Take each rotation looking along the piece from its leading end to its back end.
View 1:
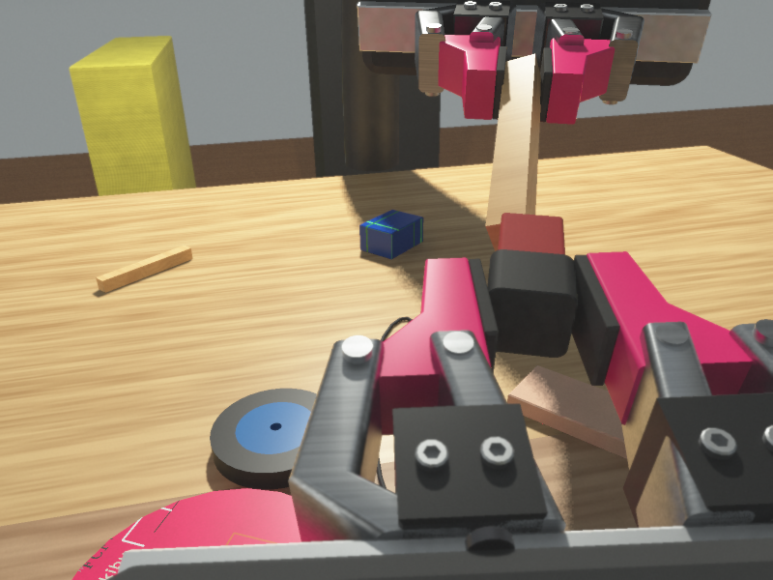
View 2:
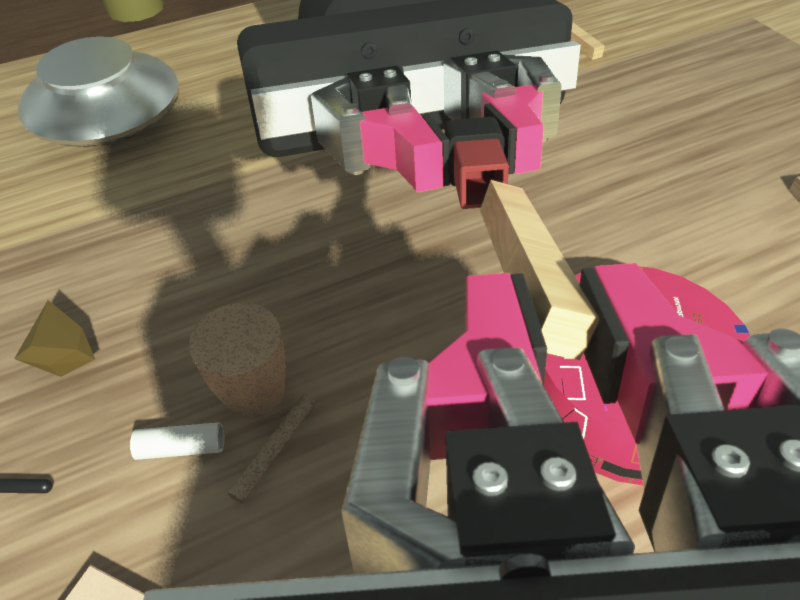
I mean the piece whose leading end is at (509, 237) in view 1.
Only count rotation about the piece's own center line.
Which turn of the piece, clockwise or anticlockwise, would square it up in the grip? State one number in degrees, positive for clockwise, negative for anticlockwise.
19
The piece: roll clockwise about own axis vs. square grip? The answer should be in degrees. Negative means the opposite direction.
-19
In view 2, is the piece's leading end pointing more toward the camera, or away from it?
away
